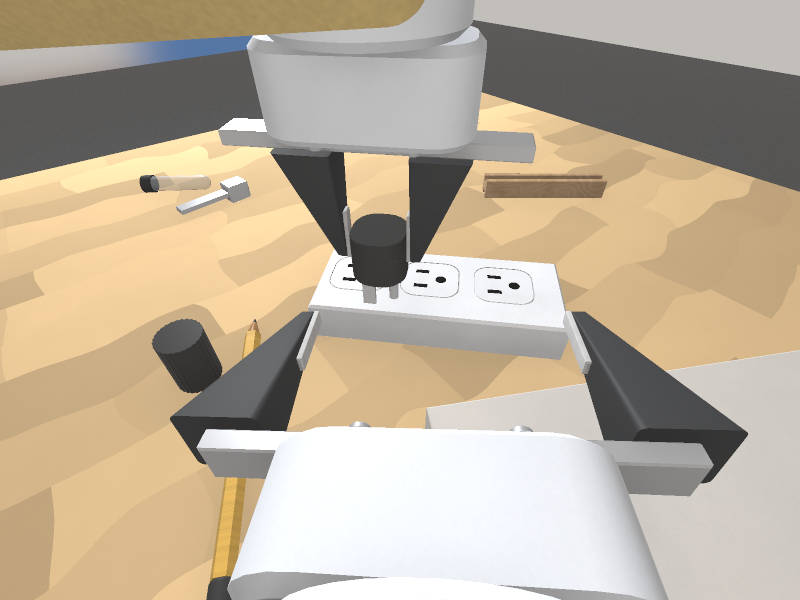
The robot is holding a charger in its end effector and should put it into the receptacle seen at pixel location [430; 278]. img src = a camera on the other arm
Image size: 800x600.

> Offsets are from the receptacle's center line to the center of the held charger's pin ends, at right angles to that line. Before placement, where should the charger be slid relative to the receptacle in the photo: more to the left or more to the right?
It should be slid more to the right.

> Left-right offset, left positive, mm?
25.8 mm

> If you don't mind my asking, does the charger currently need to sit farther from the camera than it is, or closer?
farther

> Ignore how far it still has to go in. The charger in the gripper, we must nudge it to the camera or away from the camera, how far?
Away from the camera, 26.0 mm.
